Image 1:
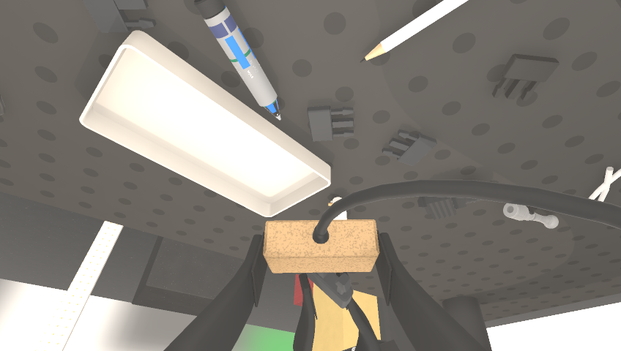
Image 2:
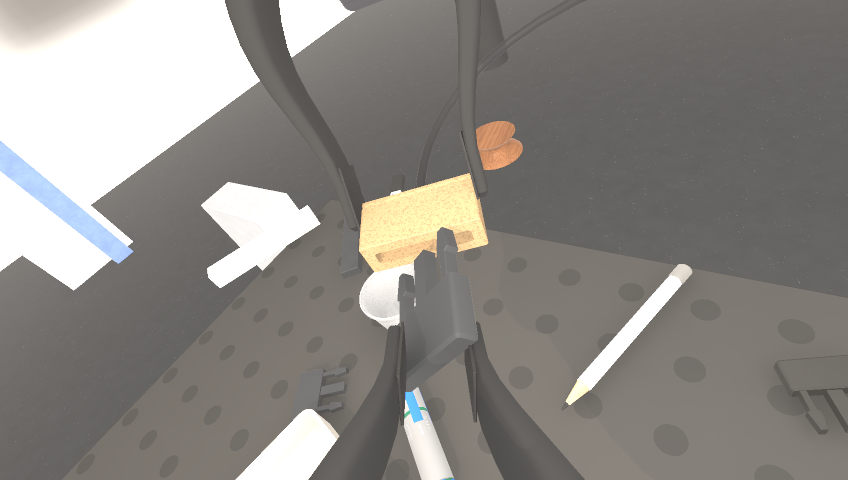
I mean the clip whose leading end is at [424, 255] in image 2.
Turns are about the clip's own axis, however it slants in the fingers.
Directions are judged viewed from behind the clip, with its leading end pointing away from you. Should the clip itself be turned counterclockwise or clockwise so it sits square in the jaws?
counterclockwise

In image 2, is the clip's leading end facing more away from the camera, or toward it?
away
